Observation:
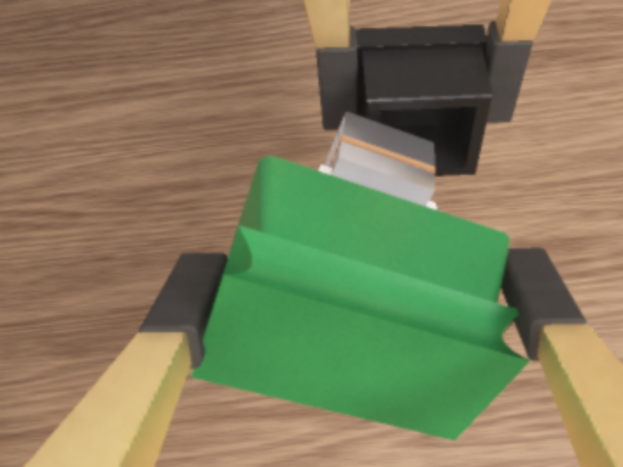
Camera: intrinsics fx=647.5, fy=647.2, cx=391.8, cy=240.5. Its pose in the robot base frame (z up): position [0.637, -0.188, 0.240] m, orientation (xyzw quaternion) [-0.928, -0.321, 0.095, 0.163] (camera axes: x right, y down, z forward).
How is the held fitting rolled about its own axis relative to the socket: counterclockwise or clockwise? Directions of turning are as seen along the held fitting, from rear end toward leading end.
Clockwise
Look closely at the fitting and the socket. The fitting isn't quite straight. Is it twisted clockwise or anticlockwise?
clockwise
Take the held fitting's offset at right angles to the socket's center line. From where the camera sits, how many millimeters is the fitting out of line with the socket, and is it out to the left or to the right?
14 mm, to the left
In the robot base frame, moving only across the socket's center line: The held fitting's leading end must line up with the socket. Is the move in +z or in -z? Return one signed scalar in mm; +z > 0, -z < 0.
0
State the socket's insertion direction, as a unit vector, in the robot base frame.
[-0.69, 0.70, -0.19]
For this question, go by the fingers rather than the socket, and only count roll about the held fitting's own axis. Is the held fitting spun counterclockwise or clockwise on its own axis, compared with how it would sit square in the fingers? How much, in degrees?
Clockwise, 21°
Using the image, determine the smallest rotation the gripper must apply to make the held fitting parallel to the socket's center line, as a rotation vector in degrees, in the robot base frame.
[9, 10, 6]
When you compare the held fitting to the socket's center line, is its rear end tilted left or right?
Left
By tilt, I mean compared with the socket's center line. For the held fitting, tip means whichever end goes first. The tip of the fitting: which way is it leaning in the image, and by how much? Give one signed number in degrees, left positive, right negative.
-6°
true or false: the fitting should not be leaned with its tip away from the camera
true
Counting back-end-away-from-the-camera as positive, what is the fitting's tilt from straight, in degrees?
-14 degrees
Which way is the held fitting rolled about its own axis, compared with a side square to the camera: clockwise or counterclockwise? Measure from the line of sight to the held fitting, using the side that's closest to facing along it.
Clockwise
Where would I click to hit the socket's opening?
[425, 141]
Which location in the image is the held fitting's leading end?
[374, 160]
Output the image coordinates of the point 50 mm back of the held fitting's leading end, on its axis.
[361, 302]
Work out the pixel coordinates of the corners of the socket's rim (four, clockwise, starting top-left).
[380, 110], [477, 106], [465, 168], [379, 172]
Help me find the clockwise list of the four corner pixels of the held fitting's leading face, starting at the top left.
[347, 111], [431, 141], [397, 203], [320, 177]
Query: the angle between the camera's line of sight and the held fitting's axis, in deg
37°
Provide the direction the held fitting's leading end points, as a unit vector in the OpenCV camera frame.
[0.03, -0.69, 0.72]
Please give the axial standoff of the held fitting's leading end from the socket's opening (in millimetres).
5 mm
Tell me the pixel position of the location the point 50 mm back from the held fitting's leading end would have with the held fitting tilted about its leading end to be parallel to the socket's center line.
[390, 330]
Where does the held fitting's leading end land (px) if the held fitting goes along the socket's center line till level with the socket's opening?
[373, 147]
